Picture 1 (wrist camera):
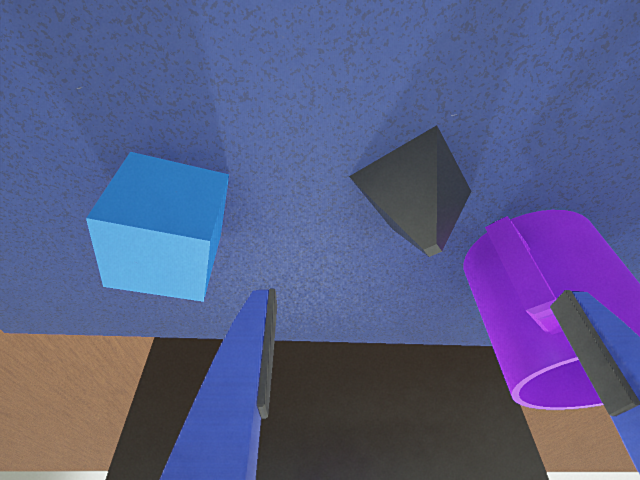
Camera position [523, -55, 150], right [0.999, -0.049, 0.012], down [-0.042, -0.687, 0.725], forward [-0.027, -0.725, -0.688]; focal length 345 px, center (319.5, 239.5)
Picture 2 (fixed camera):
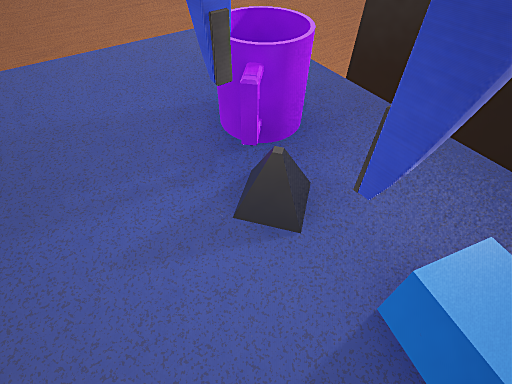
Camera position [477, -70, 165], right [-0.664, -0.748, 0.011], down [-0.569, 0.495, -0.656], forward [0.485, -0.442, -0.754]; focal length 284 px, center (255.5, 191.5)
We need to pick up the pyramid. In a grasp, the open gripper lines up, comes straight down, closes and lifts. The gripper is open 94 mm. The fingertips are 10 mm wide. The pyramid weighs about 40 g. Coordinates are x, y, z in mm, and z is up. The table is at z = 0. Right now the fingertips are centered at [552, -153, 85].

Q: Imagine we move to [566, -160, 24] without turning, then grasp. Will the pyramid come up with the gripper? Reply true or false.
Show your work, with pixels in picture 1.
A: Open fingertips: [318, 194] and [517, 196]
Their height above the table: 24 mm
Way in: clear.
The fingers overlap it by 21 mm from their tips.
They meet a corner or a slope.
That's too steep for friction to hold.
Answer: false

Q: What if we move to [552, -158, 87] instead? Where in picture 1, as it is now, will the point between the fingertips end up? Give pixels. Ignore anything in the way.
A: [416, 310]

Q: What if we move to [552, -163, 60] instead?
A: [401, 258]

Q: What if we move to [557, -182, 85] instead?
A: [419, 338]

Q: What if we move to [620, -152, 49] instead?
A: [572, 213]
